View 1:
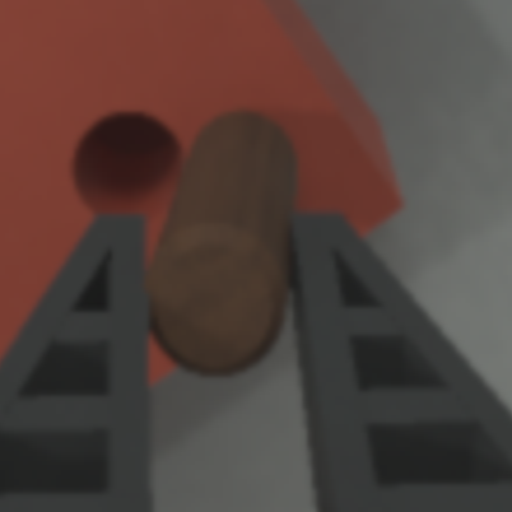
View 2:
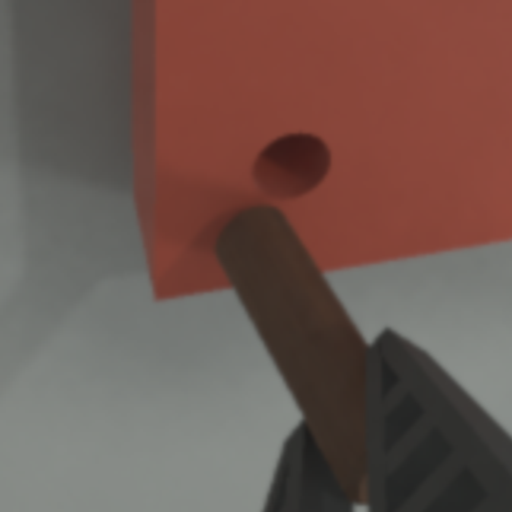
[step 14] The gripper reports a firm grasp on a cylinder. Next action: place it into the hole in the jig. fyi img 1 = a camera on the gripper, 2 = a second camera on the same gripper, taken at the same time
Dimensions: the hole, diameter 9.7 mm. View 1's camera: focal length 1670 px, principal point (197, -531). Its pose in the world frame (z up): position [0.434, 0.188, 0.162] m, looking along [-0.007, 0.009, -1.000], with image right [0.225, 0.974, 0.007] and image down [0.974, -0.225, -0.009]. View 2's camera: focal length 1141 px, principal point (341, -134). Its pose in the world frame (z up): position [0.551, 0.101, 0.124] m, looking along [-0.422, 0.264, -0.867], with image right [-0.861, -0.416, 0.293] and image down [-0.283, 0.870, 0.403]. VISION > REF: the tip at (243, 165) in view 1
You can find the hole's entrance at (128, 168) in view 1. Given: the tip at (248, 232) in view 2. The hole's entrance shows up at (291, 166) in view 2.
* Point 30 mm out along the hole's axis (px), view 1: (113, 351)
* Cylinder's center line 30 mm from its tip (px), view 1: (219, 278)
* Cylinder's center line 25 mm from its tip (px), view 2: (344, 393)
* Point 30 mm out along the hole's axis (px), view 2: (372, 364)
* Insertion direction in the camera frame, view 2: [-0.29, -0.40, 0.87]
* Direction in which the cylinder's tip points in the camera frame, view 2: [-0.45, -0.40, 0.80]
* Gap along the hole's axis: 0.8 mm
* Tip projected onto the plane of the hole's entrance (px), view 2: (247, 228)
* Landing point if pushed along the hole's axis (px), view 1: (243, 161)

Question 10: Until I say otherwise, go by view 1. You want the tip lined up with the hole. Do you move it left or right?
Left

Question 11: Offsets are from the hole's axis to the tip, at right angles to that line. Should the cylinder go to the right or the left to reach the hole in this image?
The left

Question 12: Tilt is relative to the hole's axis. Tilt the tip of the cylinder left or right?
Left

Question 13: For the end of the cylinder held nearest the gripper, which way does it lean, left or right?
left

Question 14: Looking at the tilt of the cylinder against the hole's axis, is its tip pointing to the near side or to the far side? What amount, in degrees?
Far side, 9°

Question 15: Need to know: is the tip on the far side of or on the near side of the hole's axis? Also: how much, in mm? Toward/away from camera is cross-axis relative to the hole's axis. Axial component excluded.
Near side, 0.5 mm

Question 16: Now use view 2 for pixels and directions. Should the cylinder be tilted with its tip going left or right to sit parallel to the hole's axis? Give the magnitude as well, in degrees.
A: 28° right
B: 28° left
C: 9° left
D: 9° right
D

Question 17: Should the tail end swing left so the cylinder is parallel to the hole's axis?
Yes

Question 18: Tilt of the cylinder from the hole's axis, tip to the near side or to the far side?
Near side

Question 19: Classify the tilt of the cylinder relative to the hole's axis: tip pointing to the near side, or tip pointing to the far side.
Near side
